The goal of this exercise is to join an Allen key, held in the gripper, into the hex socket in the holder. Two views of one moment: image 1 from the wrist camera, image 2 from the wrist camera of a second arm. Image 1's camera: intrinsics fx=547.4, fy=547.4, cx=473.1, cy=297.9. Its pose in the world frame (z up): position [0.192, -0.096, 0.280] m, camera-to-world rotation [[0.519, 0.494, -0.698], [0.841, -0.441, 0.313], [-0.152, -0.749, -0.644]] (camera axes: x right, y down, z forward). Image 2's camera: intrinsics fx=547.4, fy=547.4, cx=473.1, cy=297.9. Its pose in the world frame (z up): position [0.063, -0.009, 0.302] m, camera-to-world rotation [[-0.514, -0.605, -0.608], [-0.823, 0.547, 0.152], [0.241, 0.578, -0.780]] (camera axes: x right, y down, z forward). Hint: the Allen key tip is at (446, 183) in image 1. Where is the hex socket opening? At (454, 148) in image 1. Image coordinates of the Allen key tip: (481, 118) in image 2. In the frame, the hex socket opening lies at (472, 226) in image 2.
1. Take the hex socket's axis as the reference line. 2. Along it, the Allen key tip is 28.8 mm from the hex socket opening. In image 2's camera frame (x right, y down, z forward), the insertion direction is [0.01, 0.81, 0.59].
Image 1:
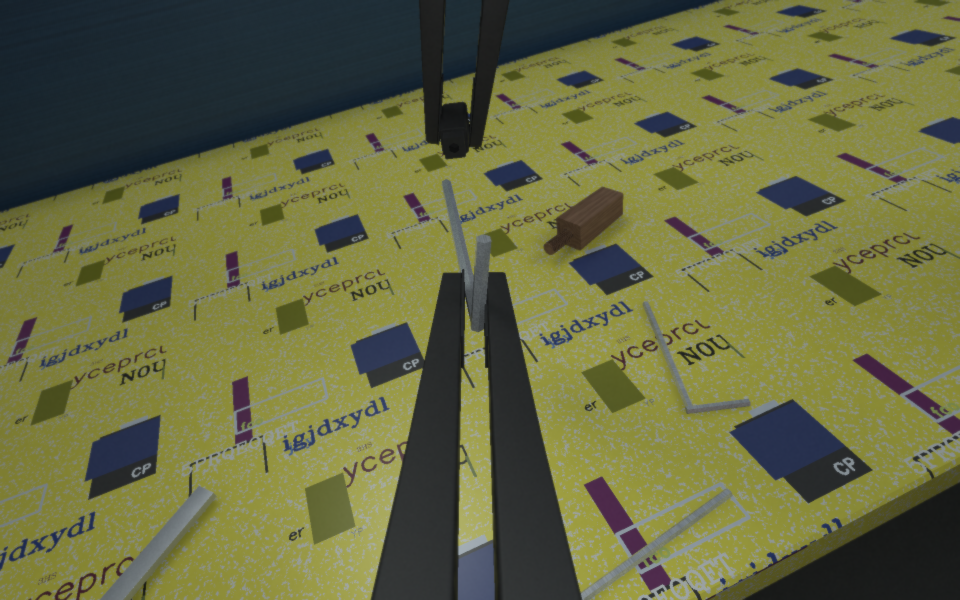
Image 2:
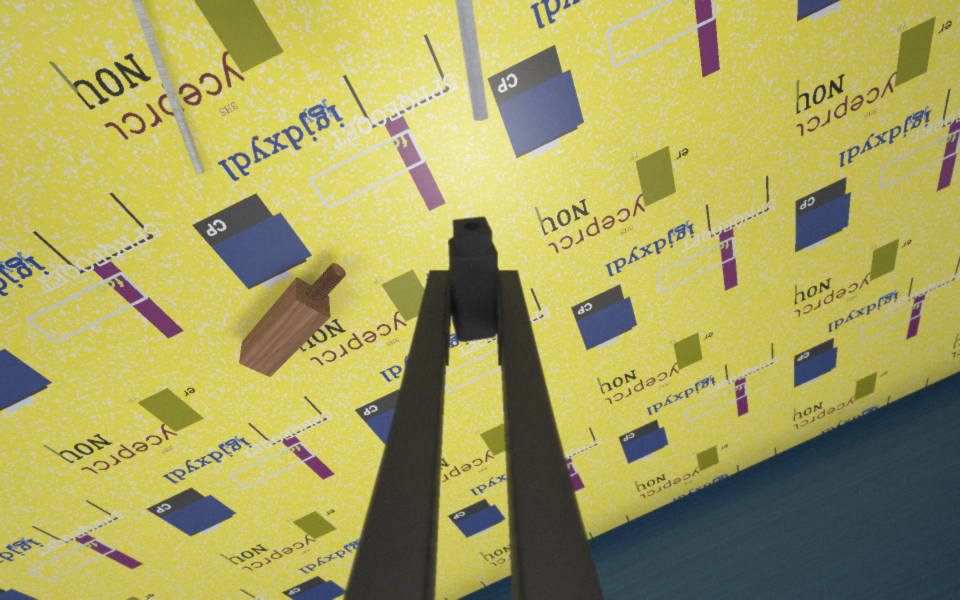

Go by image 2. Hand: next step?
Swing the Allen key's rear end 8.0 degrees to the right, pivoting on its tip. Turn it 9.6 degrees anticlockwise, as seen from its rear end. Shift the Allen key 2.6 mm to the left and 1.6 mm nearer to the camera. Then guide it straight in.
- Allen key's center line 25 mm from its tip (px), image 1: (453, 215)
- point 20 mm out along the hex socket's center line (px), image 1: (453, 169)
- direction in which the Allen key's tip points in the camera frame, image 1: [-0.15, -0.64, 0.75]
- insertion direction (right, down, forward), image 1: [-0.01, -0.66, 0.75]
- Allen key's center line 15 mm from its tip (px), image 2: (471, 54)
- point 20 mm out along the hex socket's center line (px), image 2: (471, 155)
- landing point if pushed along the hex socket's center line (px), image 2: (481, 223)
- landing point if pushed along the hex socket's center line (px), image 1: (448, 151)

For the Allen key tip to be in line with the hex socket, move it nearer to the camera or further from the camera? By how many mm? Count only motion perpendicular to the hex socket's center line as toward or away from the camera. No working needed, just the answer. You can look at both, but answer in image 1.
1.6 mm nearer

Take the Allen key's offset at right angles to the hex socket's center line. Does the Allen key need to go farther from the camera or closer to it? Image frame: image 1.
Closer to the camera, by 1.6 mm.
